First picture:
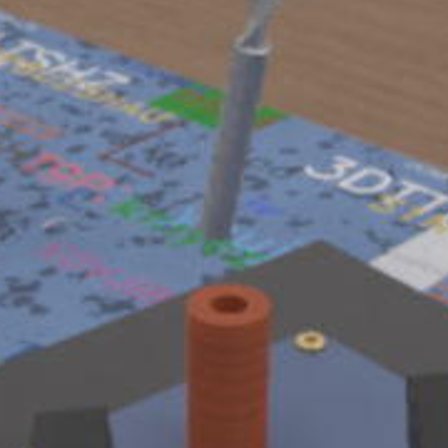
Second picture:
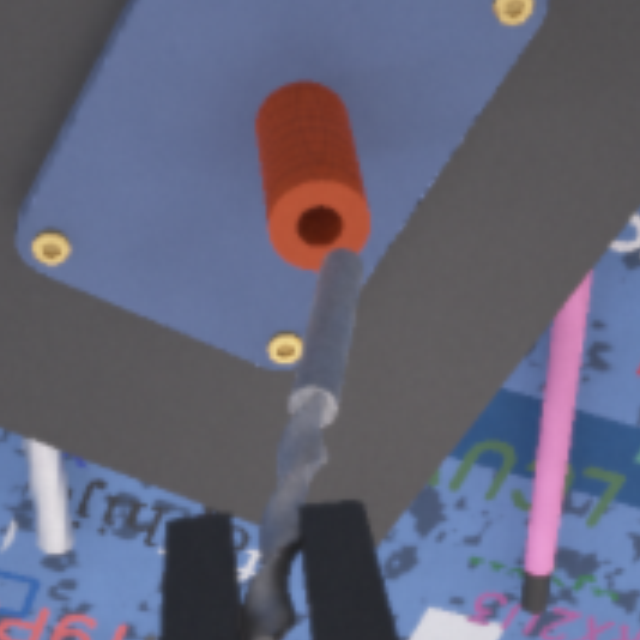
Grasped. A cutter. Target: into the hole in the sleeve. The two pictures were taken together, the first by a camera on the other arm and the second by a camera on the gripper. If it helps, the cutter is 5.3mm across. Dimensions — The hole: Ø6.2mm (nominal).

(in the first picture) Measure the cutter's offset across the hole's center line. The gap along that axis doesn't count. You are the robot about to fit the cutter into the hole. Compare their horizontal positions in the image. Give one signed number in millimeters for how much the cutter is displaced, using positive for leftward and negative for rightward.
+2 mm

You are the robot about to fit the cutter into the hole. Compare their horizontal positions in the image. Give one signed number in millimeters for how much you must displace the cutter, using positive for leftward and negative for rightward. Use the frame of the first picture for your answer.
-2 mm
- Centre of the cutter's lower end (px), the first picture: (214, 232)
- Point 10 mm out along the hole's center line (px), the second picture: (326, 267)
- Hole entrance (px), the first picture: (229, 304)
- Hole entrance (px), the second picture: (319, 226)
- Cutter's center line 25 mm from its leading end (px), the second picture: (320, 370)
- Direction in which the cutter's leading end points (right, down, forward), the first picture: [-0.20, 0.74, 0.64]
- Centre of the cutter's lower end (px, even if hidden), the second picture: (342, 265)
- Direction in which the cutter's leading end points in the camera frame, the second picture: [0.12, -0.60, 0.79]
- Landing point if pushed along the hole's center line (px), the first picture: (214, 310)
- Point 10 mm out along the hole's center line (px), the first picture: (229, 248)

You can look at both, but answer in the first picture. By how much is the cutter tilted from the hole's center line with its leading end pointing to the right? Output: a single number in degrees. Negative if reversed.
-9

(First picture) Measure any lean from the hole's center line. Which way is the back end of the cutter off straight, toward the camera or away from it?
Toward the camera, by 8°.

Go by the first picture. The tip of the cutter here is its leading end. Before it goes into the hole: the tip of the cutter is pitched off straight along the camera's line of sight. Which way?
Away from the lens
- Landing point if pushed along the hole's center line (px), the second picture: (332, 208)
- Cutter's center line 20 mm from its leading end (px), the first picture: (237, 121)
